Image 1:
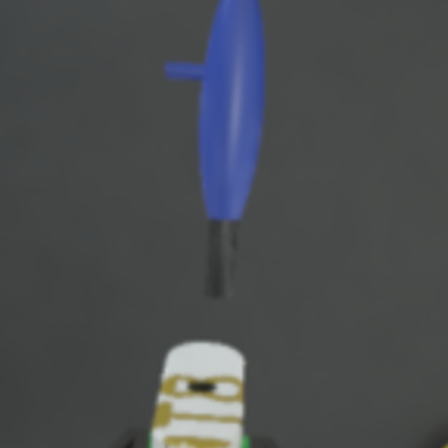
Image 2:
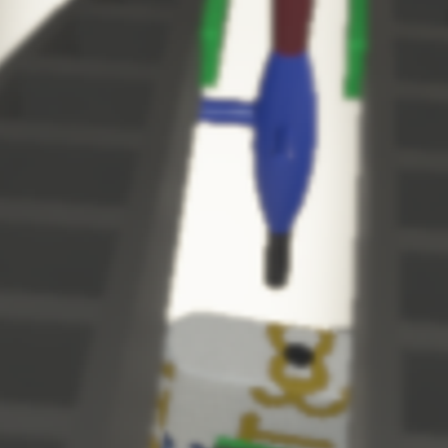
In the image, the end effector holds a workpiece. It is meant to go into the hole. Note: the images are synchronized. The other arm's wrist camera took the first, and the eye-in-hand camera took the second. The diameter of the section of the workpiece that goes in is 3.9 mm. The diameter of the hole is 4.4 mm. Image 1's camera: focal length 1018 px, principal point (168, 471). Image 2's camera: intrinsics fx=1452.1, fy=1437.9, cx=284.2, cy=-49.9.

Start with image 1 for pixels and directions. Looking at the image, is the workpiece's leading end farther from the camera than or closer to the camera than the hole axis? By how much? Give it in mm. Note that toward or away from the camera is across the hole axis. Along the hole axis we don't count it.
5.1 mm farther

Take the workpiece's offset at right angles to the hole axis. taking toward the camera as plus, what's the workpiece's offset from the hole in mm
-5.1 mm

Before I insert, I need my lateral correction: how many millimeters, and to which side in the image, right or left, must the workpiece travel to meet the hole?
1.5 mm, left

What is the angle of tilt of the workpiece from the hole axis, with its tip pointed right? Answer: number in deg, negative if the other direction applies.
0

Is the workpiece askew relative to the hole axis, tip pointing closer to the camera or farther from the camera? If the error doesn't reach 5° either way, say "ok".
Closer

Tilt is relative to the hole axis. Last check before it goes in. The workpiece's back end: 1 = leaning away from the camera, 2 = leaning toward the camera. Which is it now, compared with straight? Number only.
1

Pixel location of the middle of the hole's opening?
(201, 386)

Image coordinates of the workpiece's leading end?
(218, 295)

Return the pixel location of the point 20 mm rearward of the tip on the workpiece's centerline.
(229, 147)

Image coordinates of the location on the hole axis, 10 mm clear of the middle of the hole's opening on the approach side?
(205, 320)

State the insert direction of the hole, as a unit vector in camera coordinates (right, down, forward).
[-0.04, 0.88, 0.47]

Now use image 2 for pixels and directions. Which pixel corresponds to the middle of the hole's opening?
(298, 355)

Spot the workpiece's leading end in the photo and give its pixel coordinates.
(276, 281)

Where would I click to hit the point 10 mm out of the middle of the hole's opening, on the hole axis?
(312, 305)

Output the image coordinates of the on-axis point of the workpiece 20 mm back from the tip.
(282, 166)

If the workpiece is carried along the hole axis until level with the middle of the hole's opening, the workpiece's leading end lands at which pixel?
(261, 341)

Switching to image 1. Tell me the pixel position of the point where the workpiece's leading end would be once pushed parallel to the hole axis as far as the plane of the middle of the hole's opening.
(212, 373)
